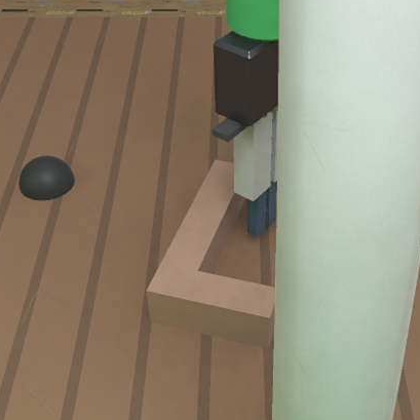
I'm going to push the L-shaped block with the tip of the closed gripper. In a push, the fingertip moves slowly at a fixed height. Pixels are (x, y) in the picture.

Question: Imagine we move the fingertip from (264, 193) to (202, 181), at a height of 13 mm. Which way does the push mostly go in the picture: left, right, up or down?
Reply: left

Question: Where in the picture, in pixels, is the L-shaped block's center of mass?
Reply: (210, 256)

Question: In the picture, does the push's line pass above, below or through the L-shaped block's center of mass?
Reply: Above it

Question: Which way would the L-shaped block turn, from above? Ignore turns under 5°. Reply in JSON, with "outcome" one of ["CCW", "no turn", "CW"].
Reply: {"outcome": "CCW"}
